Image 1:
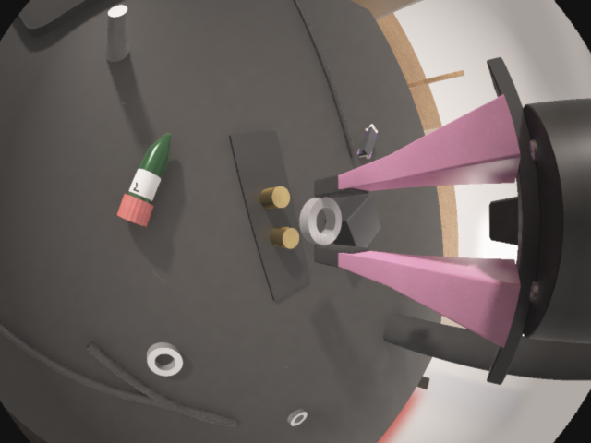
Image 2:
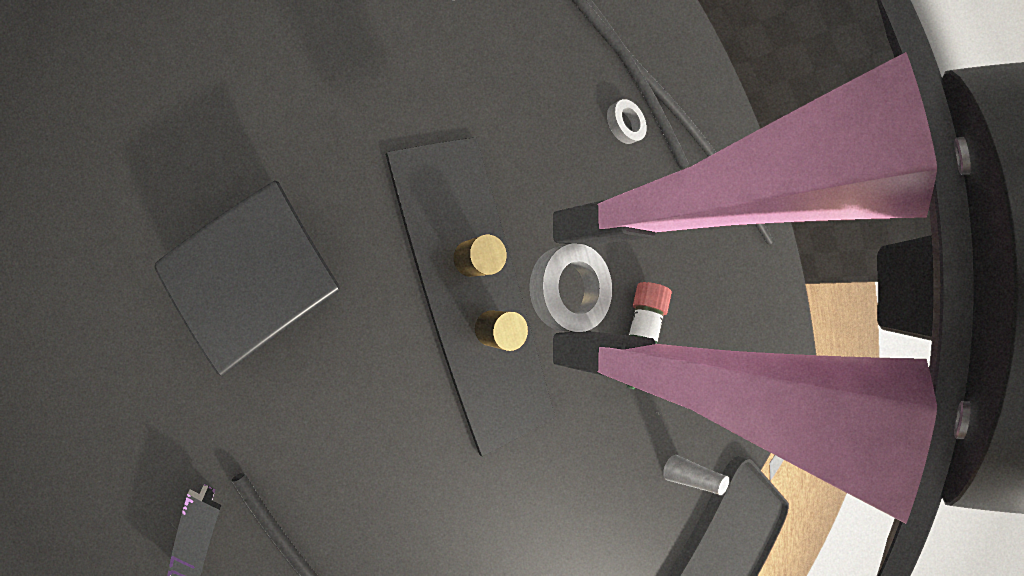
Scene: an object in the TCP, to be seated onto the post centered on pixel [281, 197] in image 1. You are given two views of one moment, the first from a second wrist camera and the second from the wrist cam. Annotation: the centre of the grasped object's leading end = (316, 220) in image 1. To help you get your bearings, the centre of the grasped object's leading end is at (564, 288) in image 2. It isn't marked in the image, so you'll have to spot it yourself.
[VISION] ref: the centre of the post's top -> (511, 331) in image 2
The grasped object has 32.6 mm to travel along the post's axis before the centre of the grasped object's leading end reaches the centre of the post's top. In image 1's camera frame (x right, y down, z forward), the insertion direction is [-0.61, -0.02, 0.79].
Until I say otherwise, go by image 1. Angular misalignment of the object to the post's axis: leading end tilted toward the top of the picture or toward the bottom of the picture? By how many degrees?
2° up
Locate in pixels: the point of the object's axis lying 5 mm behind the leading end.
(323, 221)
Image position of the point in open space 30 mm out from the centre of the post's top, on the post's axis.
(313, 193)
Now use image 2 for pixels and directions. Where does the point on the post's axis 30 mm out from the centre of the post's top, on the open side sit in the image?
(560, 338)
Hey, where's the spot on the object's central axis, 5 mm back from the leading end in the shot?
(575, 287)
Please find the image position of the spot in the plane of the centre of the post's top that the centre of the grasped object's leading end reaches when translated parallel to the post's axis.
(509, 290)
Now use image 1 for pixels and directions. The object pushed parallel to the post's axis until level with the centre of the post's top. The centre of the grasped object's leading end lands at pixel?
(281, 219)
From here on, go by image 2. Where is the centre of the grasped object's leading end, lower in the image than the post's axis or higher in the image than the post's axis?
higher
